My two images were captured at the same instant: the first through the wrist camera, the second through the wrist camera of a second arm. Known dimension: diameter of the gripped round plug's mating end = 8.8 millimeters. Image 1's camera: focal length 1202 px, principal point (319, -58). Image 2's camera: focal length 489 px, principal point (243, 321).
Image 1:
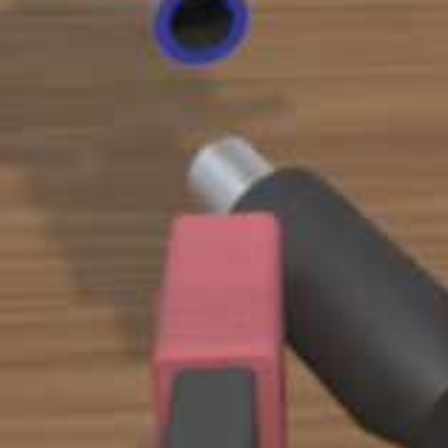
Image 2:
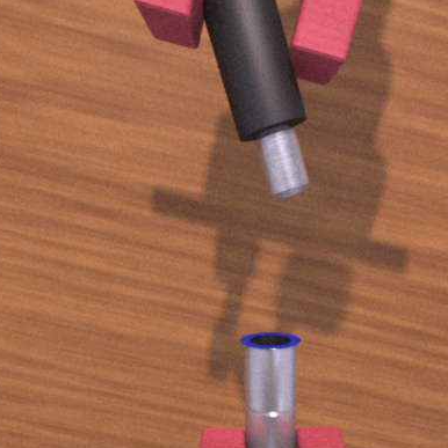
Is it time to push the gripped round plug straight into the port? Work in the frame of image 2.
No. Tilt the gripped round plug's back end 16° right, pivoting on its tip. Move the gripped round plug 4 mm left and 3 mm closer to the camera. Then slide it straight in.
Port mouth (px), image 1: (201, 21)
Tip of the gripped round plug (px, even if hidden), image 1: (216, 166)
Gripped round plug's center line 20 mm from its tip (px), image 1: (306, 257)
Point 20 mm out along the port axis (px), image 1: (232, 89)
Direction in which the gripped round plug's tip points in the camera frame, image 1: [-0.54, -0.34, 0.77]
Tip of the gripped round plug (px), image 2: (291, 195)
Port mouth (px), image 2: (270, 340)
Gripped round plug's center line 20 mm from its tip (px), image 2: (265, 100)
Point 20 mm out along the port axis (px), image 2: (270, 251)
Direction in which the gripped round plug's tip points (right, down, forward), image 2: [0.29, 0.93, 0.20]
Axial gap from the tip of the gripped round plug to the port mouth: 32 mm
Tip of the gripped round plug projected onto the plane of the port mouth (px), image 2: (290, 336)
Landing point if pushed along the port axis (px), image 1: (170, 45)
